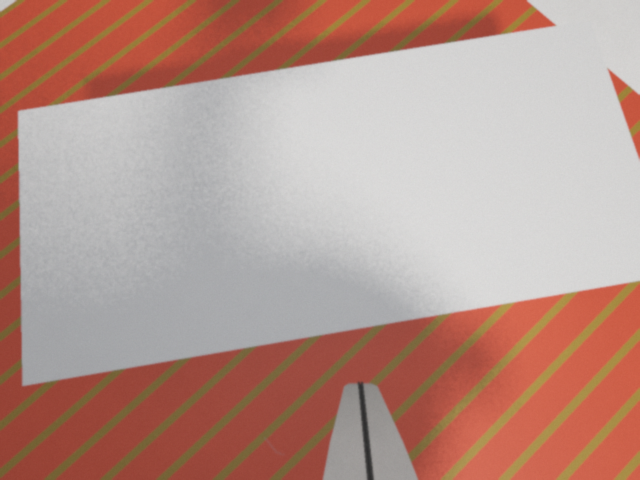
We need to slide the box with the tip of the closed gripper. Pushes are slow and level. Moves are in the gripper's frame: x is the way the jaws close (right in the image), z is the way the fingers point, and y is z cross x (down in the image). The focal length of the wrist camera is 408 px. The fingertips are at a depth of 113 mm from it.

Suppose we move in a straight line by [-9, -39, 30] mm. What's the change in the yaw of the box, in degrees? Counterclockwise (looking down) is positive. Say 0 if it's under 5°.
0

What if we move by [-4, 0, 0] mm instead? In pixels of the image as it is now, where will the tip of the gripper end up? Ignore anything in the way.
[346, 391]

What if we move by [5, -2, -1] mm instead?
[379, 387]

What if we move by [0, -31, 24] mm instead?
[357, 254]

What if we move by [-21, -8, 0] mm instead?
[284, 368]
